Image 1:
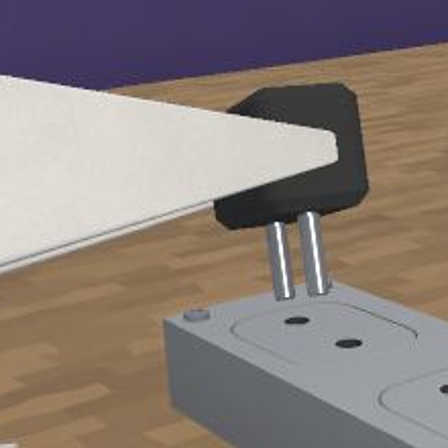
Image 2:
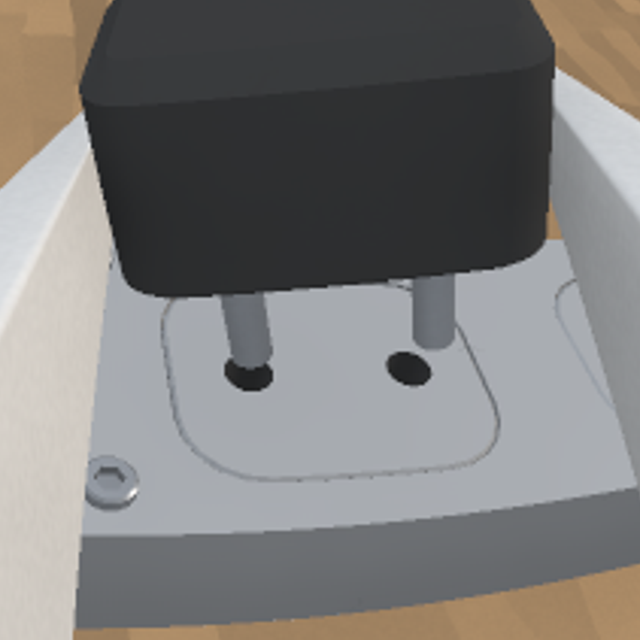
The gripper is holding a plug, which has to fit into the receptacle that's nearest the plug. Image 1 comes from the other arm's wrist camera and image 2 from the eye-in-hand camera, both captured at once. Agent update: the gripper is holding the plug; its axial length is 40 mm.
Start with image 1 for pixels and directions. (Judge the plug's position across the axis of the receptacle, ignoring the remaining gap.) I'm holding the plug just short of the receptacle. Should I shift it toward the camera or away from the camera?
I should shift it away from the camera.
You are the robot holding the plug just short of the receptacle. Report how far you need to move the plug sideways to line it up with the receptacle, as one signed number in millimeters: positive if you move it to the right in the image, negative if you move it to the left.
+4 mm
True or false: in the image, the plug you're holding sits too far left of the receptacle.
True
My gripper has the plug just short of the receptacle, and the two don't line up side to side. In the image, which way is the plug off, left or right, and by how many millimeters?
Left, 4 mm
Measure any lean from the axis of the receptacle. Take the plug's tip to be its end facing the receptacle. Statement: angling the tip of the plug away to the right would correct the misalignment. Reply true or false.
false
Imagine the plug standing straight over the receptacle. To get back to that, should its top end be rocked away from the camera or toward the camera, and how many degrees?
Toward the camera, 17 degrees.
